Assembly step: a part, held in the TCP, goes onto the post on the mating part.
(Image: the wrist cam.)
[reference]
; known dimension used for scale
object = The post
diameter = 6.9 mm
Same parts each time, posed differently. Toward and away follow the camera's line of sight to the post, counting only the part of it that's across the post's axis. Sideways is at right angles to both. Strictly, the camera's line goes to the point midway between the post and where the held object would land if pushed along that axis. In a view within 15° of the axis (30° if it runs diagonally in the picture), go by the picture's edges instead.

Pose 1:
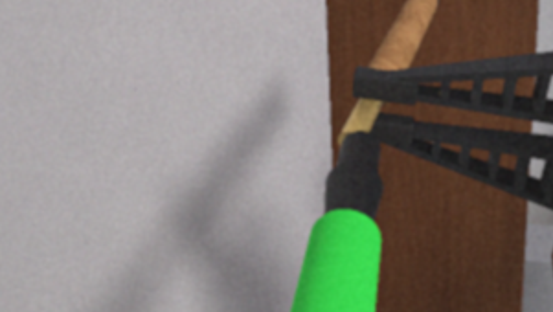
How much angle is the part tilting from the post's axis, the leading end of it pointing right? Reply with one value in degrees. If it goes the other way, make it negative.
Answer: -7
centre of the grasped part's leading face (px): [361, 148]
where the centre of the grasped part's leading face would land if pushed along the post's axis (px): [362, 145]

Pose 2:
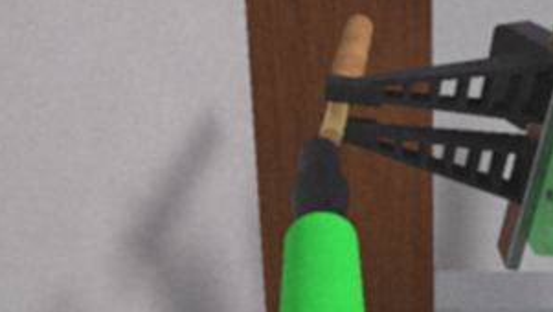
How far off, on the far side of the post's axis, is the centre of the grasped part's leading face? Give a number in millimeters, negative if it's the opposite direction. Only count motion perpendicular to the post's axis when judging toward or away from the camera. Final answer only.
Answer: -5.6
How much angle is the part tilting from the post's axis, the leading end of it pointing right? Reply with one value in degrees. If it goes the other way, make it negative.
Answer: -7
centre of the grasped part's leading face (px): [319, 154]
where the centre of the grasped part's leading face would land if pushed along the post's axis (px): [329, 121]
